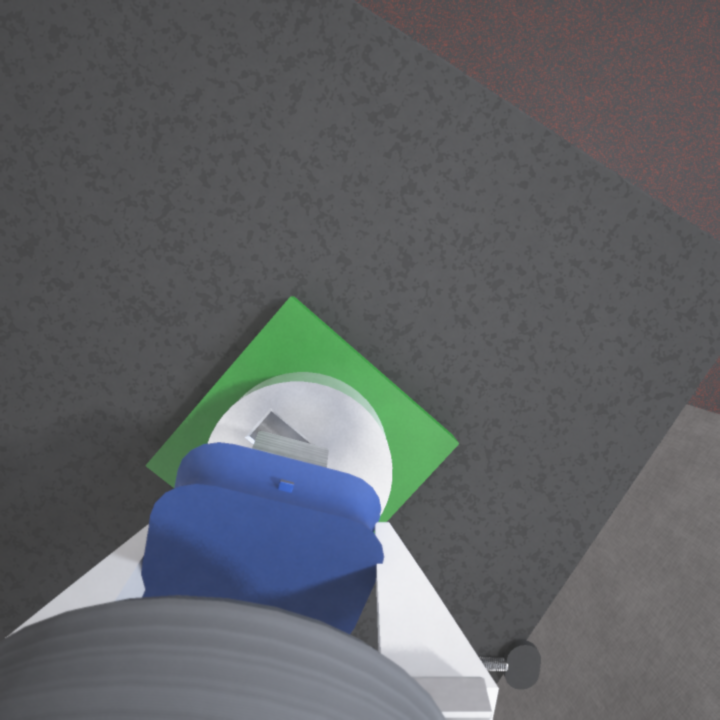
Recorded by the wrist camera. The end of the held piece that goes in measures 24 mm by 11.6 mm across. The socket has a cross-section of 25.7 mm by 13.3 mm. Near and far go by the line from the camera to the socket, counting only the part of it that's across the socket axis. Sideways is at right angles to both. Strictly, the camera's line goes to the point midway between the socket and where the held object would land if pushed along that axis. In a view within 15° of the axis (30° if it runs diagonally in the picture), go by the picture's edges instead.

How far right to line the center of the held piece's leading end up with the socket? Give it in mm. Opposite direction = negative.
-2.7
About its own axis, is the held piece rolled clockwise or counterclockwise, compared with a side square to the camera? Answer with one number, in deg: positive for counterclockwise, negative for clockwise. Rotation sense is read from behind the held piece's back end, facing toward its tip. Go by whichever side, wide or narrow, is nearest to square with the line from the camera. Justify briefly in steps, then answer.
Across its tip, its midline runs from (257, 444) to (322, 461)
Square to the camera, that would run from (256, 445) to (323, 460)
So it's rolled about 2° clockwise
=> -2
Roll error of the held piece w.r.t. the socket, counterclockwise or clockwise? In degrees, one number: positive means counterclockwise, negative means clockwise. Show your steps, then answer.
Across its tip, its midline runs from (257, 444) to (322, 461)
Matched to the socket, that would run from (263, 433) to (316, 471)
So it's rolled about 24° counterclockwise
=> 24
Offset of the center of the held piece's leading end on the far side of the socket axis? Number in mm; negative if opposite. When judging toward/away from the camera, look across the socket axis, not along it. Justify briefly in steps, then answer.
Tip at (290, 452), socket at (285, 445)
Gap along the axis ≈ 22.3 mm
Pushed straight in, it lands at (297, 432)
Its miss has a component of 15.9 px towards the camera
Scale that way ≈ 2.49 px/mm
Offset = 15.9 / 2.49 = 6.4 mm
=> -6.4
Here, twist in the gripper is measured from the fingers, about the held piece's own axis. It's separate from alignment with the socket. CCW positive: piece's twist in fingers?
-18°
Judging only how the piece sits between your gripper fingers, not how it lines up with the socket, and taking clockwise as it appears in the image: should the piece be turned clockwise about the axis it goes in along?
No
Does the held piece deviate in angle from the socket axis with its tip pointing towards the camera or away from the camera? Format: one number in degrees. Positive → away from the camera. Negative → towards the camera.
-15
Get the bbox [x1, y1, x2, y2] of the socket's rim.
[248, 411, 321, 478]
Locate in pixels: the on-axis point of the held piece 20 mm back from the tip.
(280, 492)
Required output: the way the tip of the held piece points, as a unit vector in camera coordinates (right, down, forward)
[0.00, -0.40, 0.92]
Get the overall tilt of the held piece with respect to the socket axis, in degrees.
16
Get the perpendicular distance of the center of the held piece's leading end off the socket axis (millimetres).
6.9
